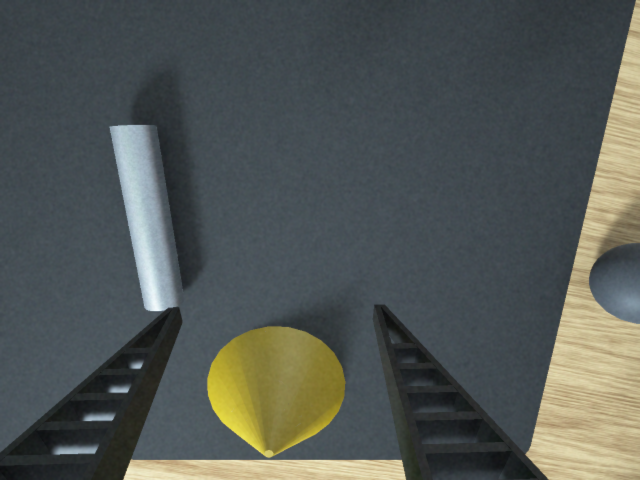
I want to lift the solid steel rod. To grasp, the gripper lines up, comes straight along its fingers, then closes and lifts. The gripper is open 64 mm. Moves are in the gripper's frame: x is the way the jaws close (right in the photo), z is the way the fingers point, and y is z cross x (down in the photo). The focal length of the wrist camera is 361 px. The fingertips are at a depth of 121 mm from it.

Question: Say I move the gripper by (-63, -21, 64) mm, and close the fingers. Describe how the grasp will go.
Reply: It's held firmly, and lifts cleanly.
